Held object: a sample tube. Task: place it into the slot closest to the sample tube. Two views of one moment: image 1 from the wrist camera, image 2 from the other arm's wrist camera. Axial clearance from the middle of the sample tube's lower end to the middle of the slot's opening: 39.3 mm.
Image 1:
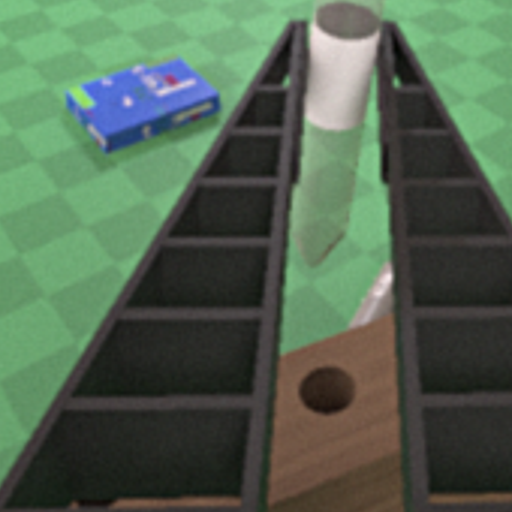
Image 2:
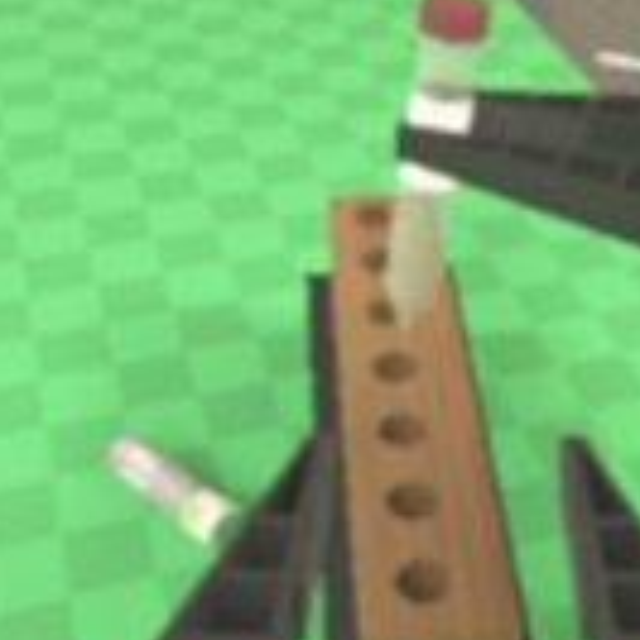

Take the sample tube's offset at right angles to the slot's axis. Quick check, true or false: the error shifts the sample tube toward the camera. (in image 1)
True
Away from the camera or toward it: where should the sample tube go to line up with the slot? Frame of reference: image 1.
Away from it
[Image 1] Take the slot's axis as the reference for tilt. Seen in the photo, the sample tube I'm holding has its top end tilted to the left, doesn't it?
No
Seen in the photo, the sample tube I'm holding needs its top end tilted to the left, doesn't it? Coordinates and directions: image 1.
Yes
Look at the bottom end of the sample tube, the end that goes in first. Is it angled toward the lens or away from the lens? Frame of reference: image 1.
away
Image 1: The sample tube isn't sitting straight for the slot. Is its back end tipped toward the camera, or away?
Toward
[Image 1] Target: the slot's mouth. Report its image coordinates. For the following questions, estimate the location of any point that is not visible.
[327, 389]
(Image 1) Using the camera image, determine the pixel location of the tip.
[312, 262]
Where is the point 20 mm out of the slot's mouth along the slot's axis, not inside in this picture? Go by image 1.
[328, 323]
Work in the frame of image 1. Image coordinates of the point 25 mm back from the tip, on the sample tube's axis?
[325, 174]
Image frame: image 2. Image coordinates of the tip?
[406, 324]
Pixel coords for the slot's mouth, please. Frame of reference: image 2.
[403, 429]
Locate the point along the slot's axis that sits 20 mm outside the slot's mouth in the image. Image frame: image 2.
[403, 373]
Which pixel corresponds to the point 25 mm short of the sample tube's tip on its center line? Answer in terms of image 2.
[420, 239]
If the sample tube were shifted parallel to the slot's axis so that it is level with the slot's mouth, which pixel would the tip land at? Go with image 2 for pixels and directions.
[406, 439]
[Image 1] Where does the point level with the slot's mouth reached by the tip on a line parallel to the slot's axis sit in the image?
[312, 397]
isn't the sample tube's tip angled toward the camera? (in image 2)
yes
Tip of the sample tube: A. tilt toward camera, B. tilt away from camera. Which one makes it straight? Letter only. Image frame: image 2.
B
